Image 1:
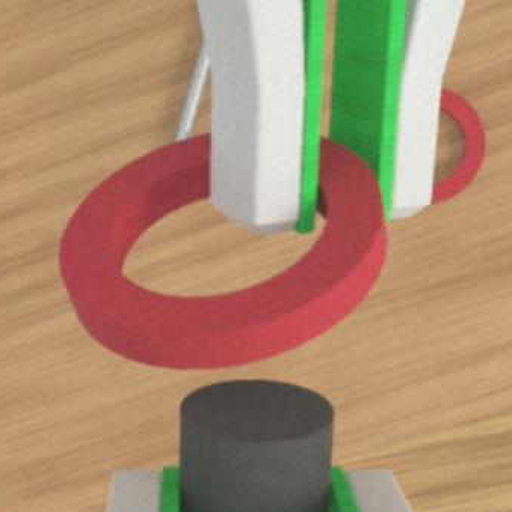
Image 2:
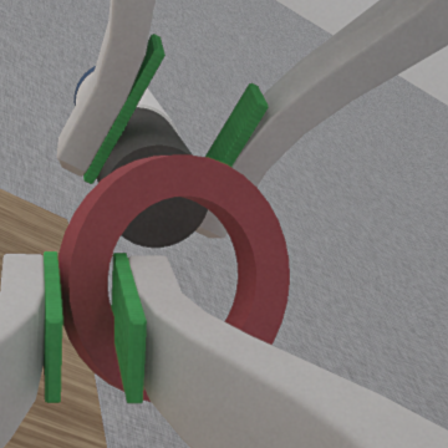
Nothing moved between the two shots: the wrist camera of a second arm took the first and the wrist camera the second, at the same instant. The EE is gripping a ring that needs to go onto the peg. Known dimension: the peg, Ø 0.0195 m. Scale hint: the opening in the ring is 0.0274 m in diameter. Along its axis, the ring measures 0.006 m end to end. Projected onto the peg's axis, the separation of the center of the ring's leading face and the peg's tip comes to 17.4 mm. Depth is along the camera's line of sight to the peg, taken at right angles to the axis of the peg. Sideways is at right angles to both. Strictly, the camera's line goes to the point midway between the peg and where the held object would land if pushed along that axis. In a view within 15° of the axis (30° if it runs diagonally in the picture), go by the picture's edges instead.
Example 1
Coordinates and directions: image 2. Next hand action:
Swing the ring's tail end 24.9 degrees left and 4.1 degrees to the far side, pivoting on its leading end. Move the ring 4 mm right and 8 mm to the near side. Then push it straight on.
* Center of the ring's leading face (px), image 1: (226, 257)
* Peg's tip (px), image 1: (256, 408)
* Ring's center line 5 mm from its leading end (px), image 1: (218, 227)
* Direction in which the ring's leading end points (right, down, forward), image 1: [0.21, 0.70, 0.68]
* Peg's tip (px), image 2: (156, 197)
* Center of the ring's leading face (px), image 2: (167, 277)
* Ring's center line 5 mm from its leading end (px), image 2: (182, 279)
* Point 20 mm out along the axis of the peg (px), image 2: (171, 229)
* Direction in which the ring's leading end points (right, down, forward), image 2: [-0.36, -0.01, 0.93]
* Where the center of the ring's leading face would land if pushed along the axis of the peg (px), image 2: (154, 245)
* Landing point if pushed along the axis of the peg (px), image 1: (223, 383)
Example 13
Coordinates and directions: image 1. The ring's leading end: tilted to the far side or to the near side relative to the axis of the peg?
Far side
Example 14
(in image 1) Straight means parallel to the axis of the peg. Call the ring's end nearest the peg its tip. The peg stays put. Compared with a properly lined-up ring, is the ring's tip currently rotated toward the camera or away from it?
The tip is rotated 22.6° away from the camera.
